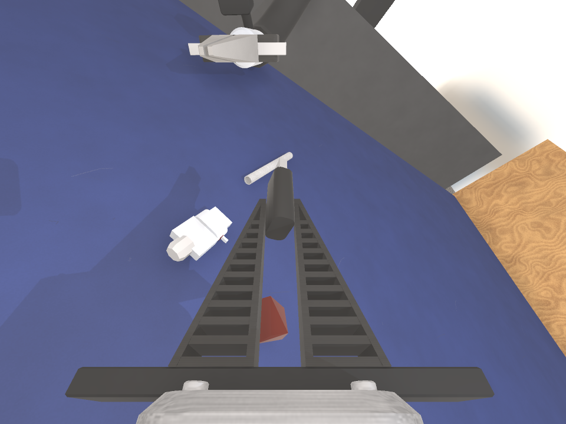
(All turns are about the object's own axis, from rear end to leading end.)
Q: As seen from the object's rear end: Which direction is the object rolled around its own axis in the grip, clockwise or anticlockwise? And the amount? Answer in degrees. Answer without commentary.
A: Clockwise, 21.1°
